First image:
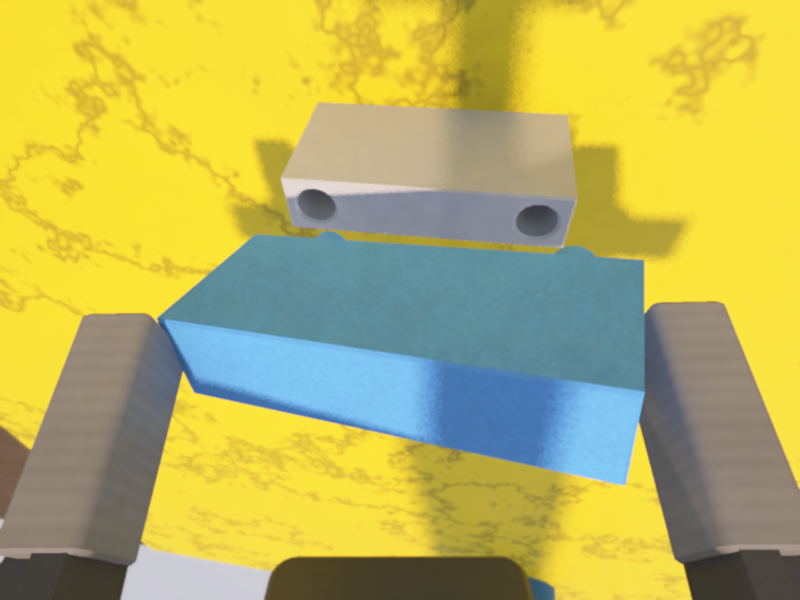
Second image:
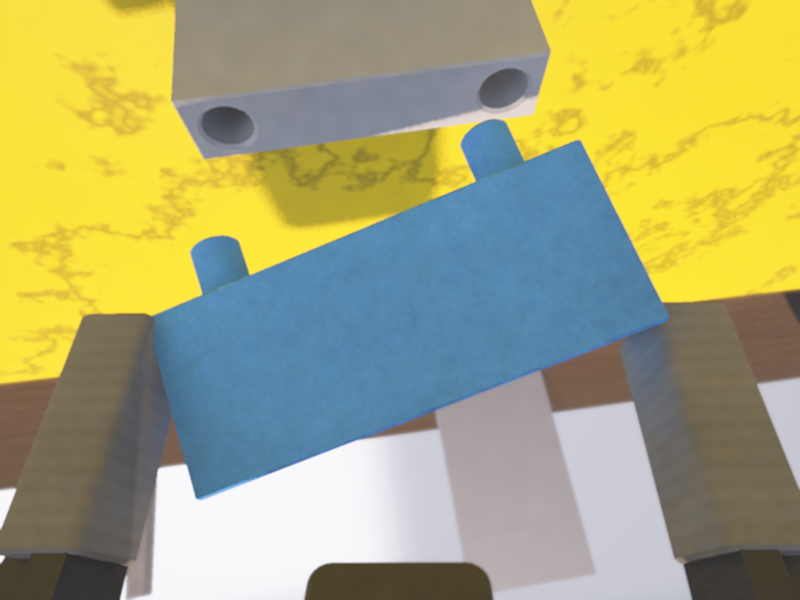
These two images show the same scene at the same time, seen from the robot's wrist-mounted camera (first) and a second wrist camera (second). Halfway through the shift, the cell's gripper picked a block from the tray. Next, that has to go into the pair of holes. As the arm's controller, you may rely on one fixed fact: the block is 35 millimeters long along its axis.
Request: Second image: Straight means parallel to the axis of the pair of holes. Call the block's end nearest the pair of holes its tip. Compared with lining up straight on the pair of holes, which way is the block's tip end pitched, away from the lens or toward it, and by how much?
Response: Toward the lens, 12°
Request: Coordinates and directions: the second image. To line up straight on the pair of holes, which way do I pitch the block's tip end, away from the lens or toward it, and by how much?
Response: Away from the lens, 12°
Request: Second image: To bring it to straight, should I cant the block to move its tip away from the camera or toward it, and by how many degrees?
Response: Tip away from the camera, 12°
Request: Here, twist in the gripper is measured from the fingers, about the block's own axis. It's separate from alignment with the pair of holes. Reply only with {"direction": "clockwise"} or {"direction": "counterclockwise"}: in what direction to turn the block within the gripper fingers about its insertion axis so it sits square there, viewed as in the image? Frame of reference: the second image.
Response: {"direction": "clockwise"}
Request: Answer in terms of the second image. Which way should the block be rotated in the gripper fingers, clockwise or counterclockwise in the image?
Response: Clockwise
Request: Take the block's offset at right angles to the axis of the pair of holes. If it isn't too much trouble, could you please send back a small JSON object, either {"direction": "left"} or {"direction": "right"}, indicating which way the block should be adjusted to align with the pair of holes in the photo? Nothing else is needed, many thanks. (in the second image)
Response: {"direction": "right"}
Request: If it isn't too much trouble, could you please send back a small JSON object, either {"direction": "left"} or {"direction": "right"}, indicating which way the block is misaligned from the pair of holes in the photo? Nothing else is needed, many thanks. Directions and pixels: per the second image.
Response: {"direction": "left"}
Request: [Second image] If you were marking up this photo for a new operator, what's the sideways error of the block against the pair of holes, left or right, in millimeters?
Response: Left, 5.1 mm
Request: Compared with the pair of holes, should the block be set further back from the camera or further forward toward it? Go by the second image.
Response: Further forward
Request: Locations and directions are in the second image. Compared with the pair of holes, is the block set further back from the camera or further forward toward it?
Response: Further back
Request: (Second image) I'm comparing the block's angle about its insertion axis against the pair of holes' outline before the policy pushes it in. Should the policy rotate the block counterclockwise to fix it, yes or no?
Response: No.
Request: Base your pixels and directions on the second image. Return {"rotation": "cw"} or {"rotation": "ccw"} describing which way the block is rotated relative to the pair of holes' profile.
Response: {"rotation": "ccw"}
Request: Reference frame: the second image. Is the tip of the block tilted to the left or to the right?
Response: The tip is tilted to the left.
